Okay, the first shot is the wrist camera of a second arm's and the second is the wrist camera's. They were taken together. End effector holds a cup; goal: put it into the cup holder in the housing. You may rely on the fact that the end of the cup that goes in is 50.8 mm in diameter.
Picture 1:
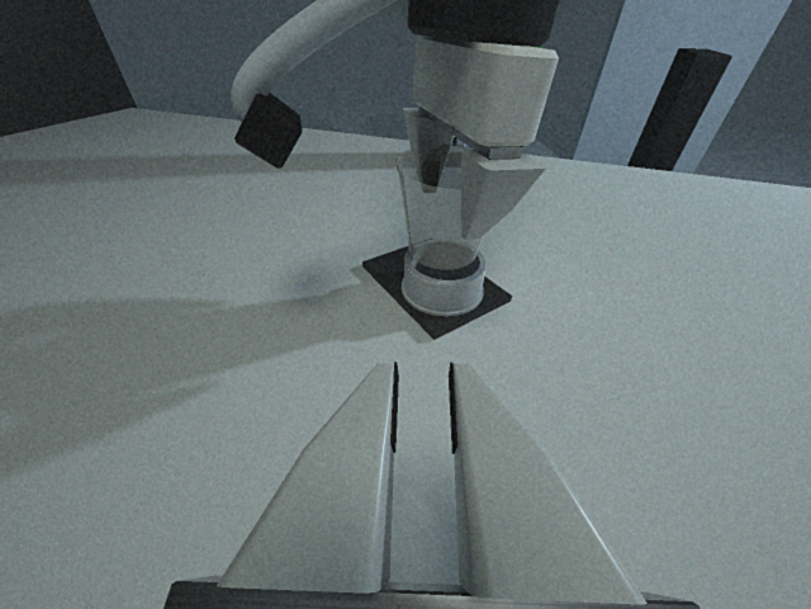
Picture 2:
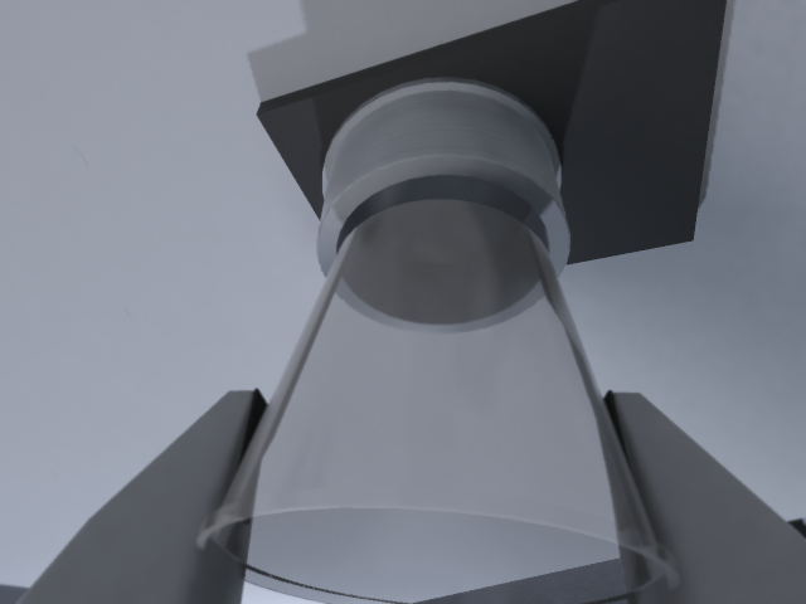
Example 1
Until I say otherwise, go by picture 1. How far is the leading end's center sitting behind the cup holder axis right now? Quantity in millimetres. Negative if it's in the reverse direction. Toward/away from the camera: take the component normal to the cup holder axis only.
-1.5

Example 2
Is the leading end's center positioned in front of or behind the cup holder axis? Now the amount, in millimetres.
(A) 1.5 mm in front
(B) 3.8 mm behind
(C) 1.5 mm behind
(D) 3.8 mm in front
A

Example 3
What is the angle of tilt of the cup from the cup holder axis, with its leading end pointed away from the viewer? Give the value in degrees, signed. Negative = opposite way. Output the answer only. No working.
3

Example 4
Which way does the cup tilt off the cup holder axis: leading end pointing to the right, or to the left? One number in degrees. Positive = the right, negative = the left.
-1

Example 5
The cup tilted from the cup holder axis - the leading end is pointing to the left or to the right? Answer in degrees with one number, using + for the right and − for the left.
-1

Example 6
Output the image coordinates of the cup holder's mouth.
(445, 259)

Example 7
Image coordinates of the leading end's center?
(442, 248)

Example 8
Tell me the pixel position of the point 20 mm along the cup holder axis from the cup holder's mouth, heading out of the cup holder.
(447, 236)

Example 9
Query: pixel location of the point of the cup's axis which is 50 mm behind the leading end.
(450, 184)

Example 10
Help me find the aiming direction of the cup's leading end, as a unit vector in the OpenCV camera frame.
[-0.03, 0.72, 0.70]

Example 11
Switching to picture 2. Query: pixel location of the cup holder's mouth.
(441, 261)

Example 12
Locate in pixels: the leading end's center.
(441, 283)

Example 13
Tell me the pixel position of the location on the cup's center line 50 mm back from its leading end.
(432, 497)

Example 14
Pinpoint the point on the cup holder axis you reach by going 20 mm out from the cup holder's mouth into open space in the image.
(443, 324)

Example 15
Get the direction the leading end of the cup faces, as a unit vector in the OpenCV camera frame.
[0.08, -0.77, 0.63]

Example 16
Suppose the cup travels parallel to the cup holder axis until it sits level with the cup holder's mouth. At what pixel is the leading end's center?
(441, 252)

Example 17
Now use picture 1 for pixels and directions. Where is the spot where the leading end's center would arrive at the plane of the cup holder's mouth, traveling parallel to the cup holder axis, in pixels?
(441, 260)

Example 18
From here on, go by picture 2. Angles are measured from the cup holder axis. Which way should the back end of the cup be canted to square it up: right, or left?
It should be canted right.
